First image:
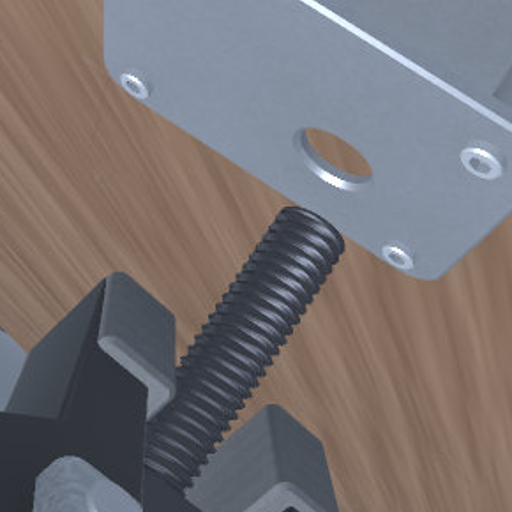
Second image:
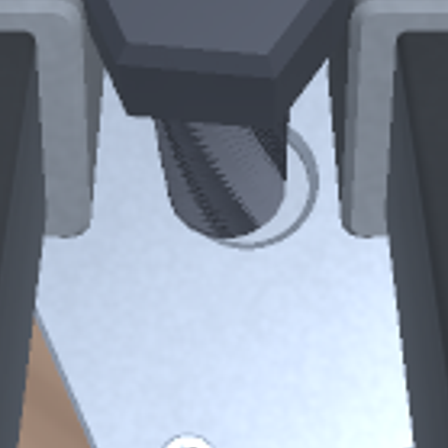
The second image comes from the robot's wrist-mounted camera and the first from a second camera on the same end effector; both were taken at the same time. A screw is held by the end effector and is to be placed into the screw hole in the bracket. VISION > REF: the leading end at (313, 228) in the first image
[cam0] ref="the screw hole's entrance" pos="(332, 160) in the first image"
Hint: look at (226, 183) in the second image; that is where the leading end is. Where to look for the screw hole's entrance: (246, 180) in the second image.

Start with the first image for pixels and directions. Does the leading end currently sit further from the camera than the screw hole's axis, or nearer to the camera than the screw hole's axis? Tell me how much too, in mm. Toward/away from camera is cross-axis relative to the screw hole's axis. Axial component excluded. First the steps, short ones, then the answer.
The first image: leading end at (313, 228), screw hole at (332, 160)
The second image: leading end at (226, 183), screw hole at (246, 180)
Let g be the gap along the axis, d the offset away from the first image's camera, and s the offset to the right in the first image
s ≈ 2.4 mm
In the first image it looks 6.8 mm out along the axis: 0.89 g + 0.45 d - 0.01 s = 6.8
In the second image it looks -0.2 mm out along the axis: 0.3 g + 0.87 d - 0.39 s = -0.2
Solving: g = 8.8 mm, d = -2.2 mm
Answer: 2.2 mm nearer

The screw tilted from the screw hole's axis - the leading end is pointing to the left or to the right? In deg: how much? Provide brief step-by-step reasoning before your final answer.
Leading end at (313, 228)
30 mm back along its center line: (150, 477)
If it were straight, that would be at (145, 473)
The difference has a component of 5.8 px to the right
At about 10.72 px/mm, that's 5.8 / 10.72 = 0.5 mm
Its tail end leans asin(0.5 / 30) = 1° that way, so its leading end points to the left
Answer: 1° left
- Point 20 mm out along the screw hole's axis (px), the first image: (230, 307)
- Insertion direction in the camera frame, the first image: [0.56, -0.78, 0.28]
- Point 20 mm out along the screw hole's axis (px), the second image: (249, 82)
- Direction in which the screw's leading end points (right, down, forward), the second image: [0.03, 0.51, 0.86]
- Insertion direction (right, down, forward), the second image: [0.01, 0.51, 0.86]
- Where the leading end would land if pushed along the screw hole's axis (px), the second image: (226, 219)
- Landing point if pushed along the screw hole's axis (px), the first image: (357, 165)

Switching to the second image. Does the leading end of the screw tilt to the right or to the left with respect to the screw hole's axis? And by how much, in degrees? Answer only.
1° right

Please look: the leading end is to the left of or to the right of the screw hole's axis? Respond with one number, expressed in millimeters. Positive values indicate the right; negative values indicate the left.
-1.4

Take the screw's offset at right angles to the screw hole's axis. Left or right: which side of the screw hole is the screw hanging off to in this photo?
left
